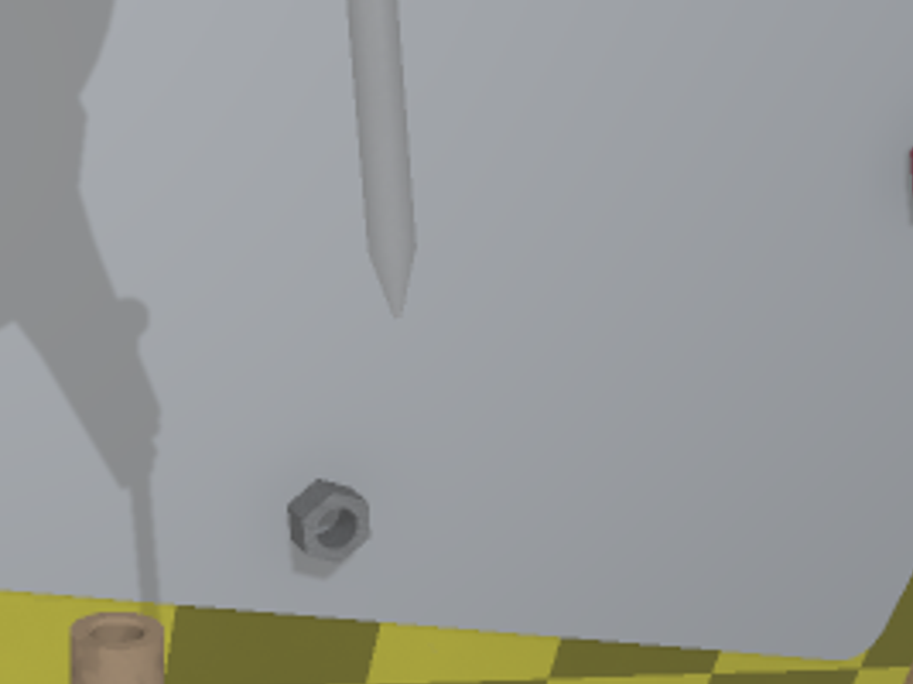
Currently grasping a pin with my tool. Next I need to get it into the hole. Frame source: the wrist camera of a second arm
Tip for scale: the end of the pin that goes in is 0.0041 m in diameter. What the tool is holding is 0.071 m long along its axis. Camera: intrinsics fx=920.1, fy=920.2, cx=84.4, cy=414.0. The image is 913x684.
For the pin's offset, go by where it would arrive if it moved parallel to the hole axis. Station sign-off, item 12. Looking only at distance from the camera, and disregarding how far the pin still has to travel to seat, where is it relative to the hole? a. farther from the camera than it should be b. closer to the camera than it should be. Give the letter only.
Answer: a
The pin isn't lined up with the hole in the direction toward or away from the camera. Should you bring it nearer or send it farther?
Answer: Nearer
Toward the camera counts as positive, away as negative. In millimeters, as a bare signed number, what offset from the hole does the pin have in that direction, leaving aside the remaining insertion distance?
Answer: -14
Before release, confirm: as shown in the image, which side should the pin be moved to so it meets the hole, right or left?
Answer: Left
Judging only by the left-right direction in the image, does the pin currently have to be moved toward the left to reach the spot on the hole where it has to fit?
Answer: Yes
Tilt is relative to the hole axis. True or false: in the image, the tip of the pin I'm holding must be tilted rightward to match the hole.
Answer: False
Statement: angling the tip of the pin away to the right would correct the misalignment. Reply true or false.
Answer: false
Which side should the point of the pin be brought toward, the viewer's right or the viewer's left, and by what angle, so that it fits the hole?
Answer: The viewer's left, 7°
